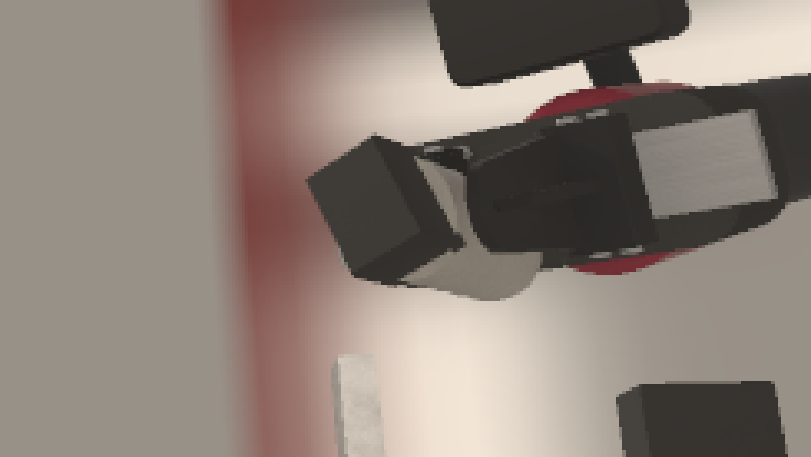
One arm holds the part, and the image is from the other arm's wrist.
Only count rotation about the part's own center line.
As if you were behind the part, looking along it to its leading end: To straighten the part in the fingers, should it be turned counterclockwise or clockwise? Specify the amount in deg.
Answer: Counterclockwise, 21°

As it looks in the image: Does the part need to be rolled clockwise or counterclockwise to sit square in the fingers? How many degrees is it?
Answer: Clockwise, 21°

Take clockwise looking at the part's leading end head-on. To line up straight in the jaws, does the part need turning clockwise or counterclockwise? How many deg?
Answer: Clockwise, 21°
